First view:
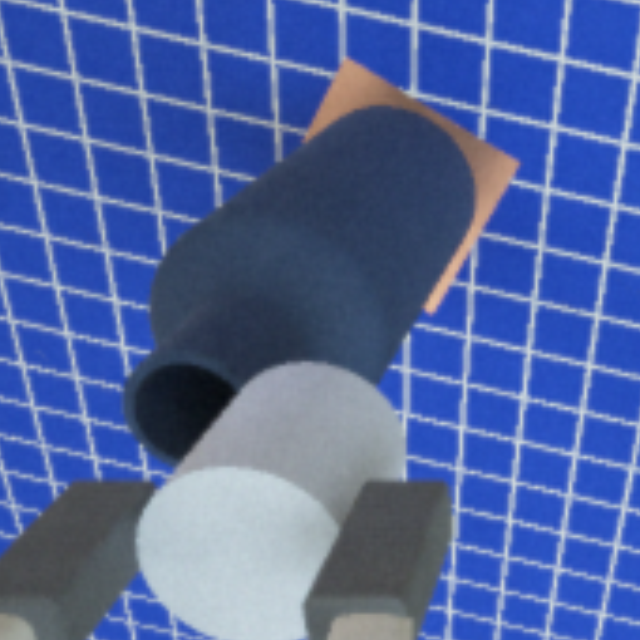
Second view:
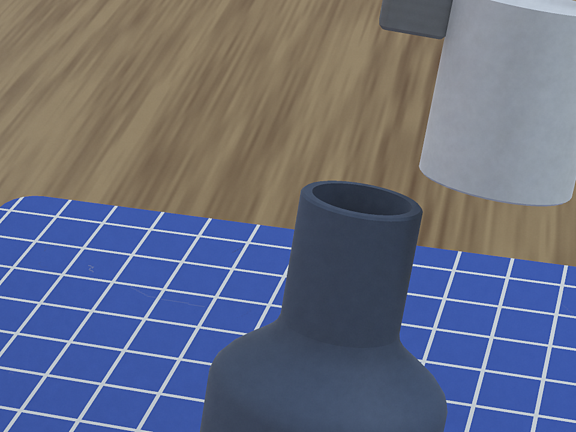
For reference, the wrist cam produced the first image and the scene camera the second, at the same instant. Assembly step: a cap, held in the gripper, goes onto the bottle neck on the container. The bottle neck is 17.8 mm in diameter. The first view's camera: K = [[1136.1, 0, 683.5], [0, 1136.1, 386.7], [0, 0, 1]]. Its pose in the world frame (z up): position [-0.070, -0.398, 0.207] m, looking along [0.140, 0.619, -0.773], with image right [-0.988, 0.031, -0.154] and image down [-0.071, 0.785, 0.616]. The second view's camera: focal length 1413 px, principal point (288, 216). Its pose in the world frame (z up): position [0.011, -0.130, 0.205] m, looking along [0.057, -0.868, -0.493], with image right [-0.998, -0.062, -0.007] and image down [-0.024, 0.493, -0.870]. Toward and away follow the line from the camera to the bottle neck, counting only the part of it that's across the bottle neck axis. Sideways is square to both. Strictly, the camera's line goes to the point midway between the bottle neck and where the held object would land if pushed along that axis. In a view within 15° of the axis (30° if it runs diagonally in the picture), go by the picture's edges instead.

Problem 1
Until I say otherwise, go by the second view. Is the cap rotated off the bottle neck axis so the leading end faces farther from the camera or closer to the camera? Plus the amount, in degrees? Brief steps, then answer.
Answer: If it were straight, the cap would be seen about 76° from end-on
It's seen about 76° from end-on
Its tail end leans 76 - 76 = 0°
=> 0°

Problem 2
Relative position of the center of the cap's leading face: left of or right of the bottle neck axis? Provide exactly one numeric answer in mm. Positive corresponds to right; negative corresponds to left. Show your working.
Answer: Leading end at (494, 182), bottle neck at (362, 198)
Gap along the axis ≈ 5.8 mm
Pushed straight on, it lands at (486, 220)
Its miss has a component of 126.5 px right
Scale that way ≈ 7.02 px/mm
Offset = 126.5 / 7.02 = 18.0 mm
=> +18.0

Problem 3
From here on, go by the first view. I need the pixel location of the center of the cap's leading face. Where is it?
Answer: (318, 442)

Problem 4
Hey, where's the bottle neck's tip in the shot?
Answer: (191, 415)

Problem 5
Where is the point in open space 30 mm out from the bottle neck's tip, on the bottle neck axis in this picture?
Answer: (75, 544)

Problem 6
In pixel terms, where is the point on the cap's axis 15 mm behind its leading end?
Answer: (279, 504)

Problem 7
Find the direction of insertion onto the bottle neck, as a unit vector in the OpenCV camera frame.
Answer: [0.01, -0.43, 0.90]

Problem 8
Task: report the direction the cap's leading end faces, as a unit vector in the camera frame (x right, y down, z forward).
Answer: [0.00, -0.42, 0.91]

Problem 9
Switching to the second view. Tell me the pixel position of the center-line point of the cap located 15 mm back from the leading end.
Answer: (516, 79)

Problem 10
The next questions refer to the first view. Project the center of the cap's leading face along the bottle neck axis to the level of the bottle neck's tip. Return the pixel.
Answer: (332, 420)

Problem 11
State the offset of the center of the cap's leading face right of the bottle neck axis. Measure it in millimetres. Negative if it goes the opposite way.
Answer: +14.2

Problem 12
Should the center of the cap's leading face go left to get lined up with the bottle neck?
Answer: Yes
